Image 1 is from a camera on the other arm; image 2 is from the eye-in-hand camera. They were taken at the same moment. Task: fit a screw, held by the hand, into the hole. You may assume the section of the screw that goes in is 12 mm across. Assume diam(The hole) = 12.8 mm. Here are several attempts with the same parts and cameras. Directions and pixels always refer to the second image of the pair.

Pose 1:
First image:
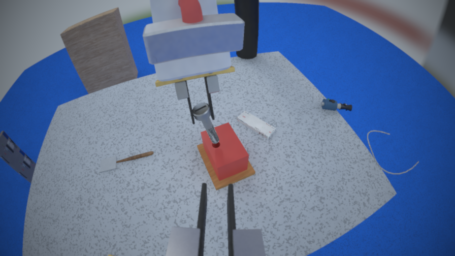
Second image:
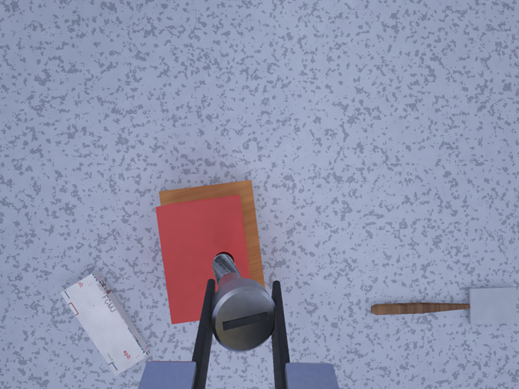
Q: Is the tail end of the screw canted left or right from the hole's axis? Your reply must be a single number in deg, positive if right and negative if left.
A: 11
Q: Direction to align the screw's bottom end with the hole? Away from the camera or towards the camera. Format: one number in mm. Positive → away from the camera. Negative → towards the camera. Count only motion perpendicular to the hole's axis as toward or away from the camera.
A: 3
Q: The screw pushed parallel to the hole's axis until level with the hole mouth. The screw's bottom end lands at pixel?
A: (224, 257)
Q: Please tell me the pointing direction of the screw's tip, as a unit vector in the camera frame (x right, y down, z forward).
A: [-0.24, -0.04, 0.97]

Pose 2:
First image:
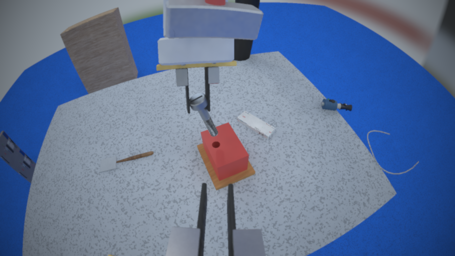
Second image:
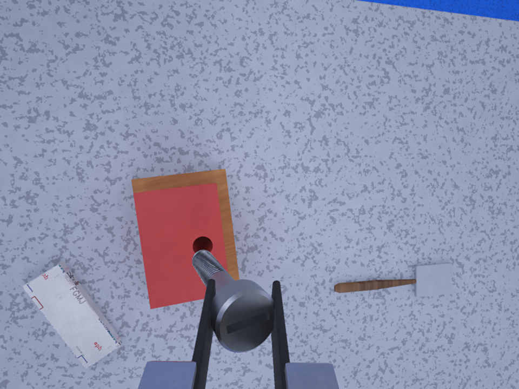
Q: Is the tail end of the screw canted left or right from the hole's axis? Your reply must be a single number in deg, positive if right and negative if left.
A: 13
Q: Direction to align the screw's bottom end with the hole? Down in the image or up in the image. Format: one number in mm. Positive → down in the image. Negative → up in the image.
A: -2
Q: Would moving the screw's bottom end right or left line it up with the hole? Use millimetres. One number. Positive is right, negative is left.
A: 0
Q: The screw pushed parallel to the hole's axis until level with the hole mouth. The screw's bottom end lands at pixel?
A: (202, 249)
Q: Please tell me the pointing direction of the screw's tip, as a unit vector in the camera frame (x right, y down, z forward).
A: [-0.41, -0.10, 0.91]

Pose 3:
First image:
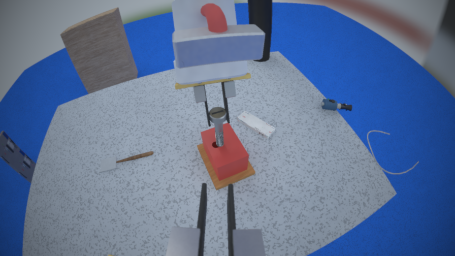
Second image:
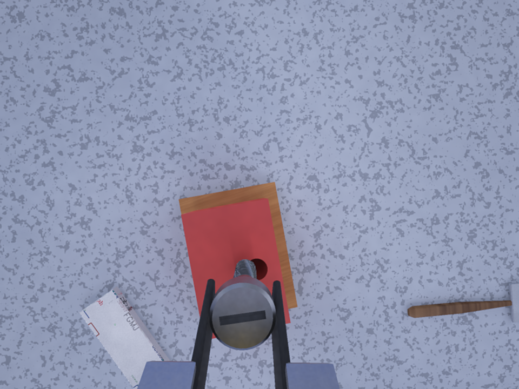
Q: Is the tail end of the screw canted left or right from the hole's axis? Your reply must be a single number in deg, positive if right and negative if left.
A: 0
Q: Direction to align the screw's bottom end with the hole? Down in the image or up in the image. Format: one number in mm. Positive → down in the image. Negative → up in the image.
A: 0
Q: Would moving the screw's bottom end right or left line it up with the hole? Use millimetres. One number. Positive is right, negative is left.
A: 6
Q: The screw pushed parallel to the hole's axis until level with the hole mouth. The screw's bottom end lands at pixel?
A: (245, 269)
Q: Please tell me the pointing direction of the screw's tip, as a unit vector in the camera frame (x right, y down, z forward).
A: [-0.04, 0.03, 1.00]

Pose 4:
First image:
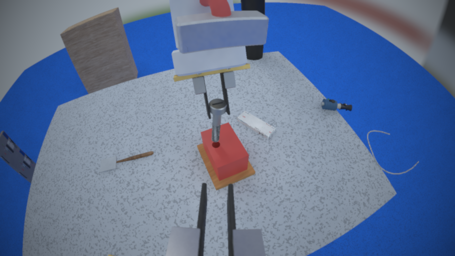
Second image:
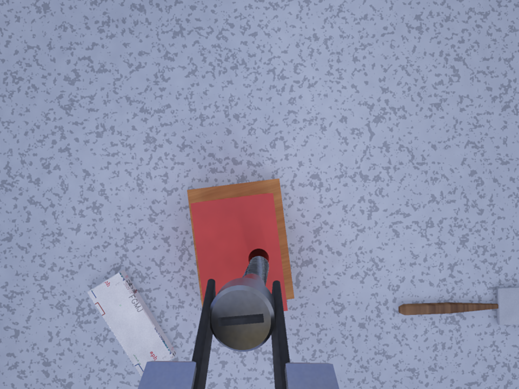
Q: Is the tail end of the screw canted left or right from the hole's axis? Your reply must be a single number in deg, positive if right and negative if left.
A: -7
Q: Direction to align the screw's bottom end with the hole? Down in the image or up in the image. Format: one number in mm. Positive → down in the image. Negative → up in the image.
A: -2
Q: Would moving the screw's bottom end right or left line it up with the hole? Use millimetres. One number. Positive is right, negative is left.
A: 0
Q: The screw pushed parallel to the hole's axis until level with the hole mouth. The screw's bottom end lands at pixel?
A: (258, 261)
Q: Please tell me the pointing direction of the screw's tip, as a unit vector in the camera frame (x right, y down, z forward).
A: [0.09, -0.01, 1.00]
